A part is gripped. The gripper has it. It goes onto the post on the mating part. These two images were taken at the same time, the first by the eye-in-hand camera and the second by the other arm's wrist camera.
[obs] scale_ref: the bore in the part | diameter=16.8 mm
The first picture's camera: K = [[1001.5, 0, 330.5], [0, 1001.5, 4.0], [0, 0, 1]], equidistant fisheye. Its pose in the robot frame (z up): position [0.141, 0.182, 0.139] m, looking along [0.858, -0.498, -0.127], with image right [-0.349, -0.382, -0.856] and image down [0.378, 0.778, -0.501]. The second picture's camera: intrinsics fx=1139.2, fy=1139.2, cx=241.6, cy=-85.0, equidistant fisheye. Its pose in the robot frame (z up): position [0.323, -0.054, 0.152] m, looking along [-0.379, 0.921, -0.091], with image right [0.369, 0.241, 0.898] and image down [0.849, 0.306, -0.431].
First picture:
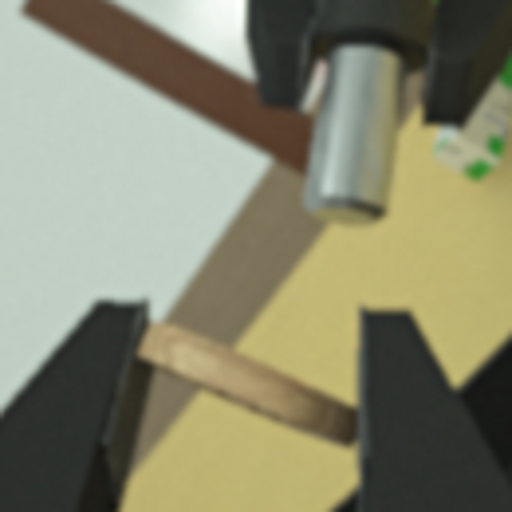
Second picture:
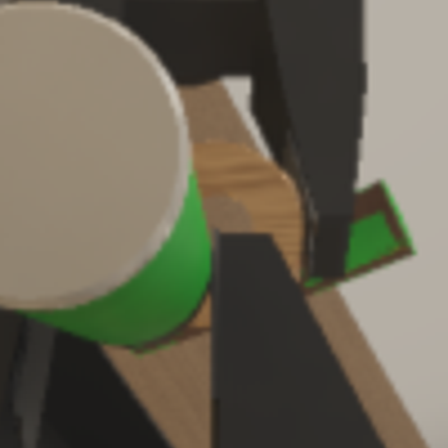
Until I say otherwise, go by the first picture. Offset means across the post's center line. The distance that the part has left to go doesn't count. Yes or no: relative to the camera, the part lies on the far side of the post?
No
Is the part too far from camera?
No
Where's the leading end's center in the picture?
(258, 370)
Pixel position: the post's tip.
(344, 217)
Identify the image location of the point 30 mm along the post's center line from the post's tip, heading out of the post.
(318, 386)
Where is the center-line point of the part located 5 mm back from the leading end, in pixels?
(244, 399)
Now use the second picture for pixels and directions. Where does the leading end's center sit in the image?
(210, 232)
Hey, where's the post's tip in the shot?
(149, 288)
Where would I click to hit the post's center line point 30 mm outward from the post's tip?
(162, 302)
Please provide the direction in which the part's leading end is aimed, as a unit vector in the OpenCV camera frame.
[-0.25, -0.39, -0.89]
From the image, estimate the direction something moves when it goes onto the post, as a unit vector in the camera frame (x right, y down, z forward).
[0.00, -0.41, -0.91]
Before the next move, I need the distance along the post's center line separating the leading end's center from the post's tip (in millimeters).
30 mm
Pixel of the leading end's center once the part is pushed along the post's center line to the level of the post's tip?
(205, 207)
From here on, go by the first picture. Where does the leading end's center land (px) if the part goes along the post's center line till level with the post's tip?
(289, 188)
